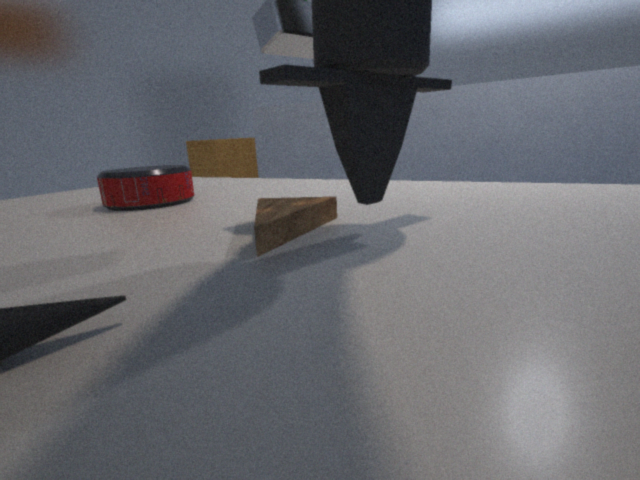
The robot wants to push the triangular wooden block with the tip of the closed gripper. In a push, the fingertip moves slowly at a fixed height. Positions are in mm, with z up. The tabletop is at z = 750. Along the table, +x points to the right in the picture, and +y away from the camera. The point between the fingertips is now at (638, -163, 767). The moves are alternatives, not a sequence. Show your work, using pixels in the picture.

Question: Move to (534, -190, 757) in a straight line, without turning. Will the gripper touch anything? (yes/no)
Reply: Path of the gripper's tip: (370, 203) to (185, 238)
Height above the table: 17 mm to 7 mm
After 40 mm, a finger hits the triangular wooden block at (290, 213).
Answer: yes

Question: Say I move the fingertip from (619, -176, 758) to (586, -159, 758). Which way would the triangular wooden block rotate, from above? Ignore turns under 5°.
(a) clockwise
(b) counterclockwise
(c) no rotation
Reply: Center of mass: (286, 216)
Path: (339, 224) to (285, 220)
Looking along the push, its line passes 10 mm left of the center of mass.
Pushing on the left turns it clockwise.
Answer: a

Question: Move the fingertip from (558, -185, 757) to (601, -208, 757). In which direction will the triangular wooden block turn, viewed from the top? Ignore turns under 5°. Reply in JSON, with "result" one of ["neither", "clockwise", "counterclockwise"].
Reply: Center of mass: (286, 216)
Path: (231, 235) to (308, 242)
Looking along the push, its line passes 46 mm right of the center of mass.
Pushing on the right turns it counterclockwise.
Answer: {"result": "counterclockwise"}

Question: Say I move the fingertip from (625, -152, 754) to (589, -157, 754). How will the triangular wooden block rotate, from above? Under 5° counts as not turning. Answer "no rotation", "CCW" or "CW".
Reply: Center of mass: (286, 216)
Path: (347, 220) to (291, 224)
Looking along the push, its line passes 10 mm left of the center of mass.
Pushing on the left turns it clockwise.
Answer: CW
